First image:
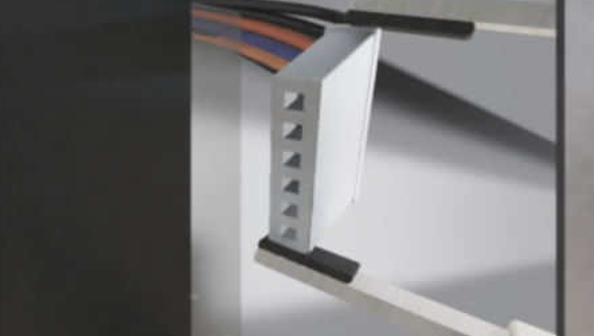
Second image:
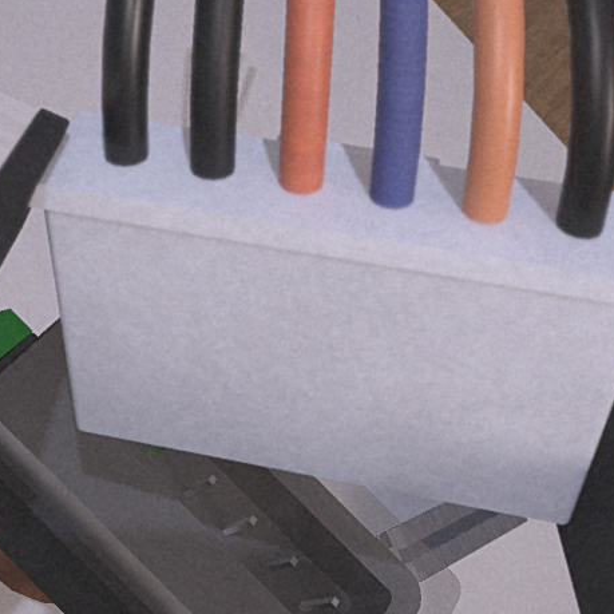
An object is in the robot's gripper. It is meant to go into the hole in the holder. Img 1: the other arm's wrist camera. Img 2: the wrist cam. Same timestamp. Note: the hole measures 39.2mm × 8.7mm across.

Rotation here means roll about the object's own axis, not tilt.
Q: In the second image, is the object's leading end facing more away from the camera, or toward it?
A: away
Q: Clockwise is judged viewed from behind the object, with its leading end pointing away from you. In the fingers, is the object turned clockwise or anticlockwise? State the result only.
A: clockwise
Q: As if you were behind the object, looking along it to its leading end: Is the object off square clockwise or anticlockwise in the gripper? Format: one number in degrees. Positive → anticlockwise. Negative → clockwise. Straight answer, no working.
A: -8
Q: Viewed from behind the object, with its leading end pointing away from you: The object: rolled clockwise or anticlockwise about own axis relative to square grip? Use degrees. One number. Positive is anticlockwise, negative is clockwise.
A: -8
